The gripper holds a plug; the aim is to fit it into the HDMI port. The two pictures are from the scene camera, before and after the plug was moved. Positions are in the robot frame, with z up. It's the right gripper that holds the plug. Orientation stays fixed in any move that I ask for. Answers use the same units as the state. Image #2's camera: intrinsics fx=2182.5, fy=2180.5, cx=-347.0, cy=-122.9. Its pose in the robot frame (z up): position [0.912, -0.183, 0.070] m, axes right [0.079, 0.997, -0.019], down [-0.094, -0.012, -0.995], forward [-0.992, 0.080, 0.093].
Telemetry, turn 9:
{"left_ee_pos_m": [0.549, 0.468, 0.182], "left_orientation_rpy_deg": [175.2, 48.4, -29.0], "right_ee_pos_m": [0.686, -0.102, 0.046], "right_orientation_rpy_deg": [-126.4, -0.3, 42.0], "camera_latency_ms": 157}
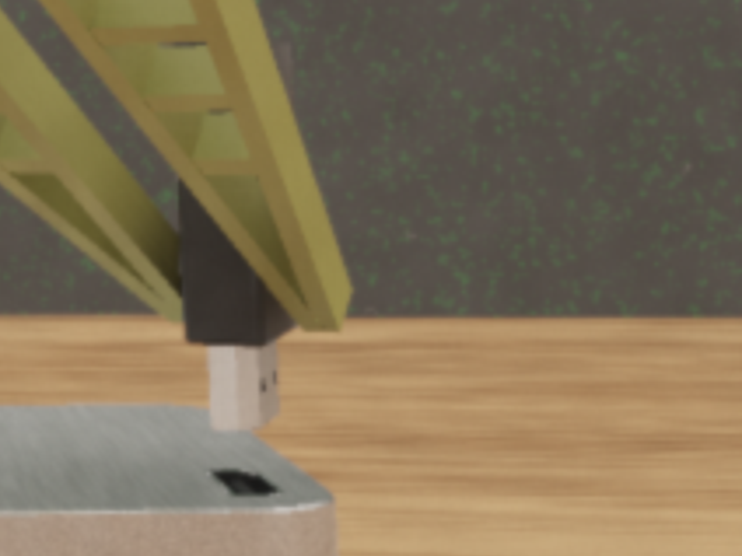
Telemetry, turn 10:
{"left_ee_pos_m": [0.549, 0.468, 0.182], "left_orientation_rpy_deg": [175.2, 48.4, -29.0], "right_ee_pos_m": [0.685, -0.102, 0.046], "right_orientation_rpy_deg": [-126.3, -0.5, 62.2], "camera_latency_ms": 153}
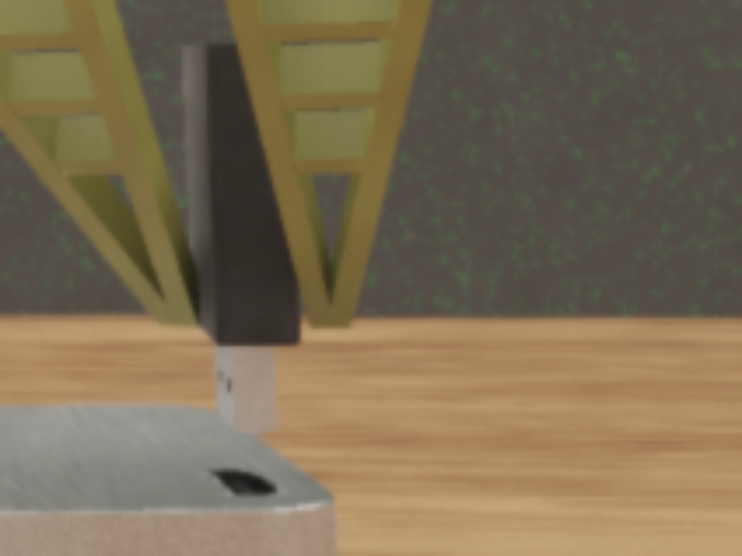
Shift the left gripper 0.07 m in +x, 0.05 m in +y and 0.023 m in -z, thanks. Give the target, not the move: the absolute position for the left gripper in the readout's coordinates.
[0.619, 0.518, 0.159]
